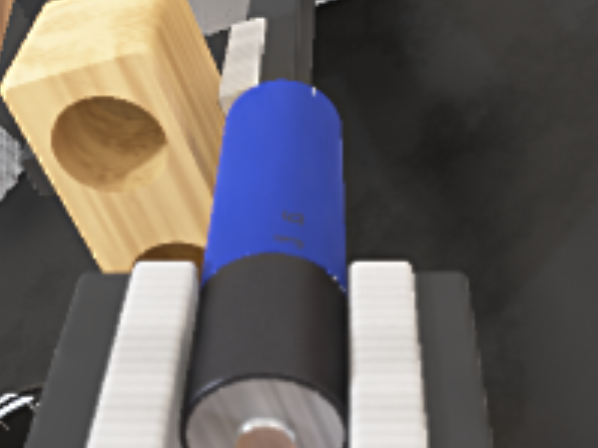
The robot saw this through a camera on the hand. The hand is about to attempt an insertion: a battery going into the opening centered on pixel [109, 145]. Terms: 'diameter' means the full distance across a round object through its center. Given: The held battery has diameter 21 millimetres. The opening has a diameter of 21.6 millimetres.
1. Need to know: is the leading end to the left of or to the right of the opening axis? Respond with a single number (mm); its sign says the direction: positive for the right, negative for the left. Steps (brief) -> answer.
Leading end at (283, 129), opening at (109, 145)
Gap along the axis ≈ 2.0 mm
Pushed straight in, it lands at (283, 123)
Its miss has a component of 165.4 px to the right
Scale that way ≈ 5.51 px/mm
Offset = 165.4 / 5.51 = 30.0 mm
Final answer: +30.0
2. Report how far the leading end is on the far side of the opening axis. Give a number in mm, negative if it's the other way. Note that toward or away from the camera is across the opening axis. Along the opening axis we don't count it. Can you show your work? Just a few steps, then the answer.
Leading end at (283, 129), opening at (109, 145)
Gap along the axis ≈ 2.0 mm
Pushed straight in, it lands at (283, 123)
Its miss has a component of 57.2 px nearer to the camera
Scale that way ≈ 4.5 px/mm
Offset = 57.2 / 4.5 = 12.7 mm
Final answer: -12.7
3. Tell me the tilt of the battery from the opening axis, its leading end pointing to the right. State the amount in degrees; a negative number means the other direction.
-1
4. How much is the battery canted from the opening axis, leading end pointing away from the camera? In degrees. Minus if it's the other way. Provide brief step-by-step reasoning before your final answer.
If it were straight, the battery would be seen about 34° from end-on
It's seen about 32° from end-on
Its rear end leans 34 - 32 = 2° nearer to the camera, so its leading end points further from the camera
Final answer: +2
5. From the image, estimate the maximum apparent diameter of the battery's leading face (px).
116
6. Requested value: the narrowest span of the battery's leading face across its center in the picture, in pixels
98
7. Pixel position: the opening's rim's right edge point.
(167, 157)
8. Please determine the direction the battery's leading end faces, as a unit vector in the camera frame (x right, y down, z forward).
[-0.02, -0.50, 0.87]
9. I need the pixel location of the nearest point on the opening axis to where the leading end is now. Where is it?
(107, 152)
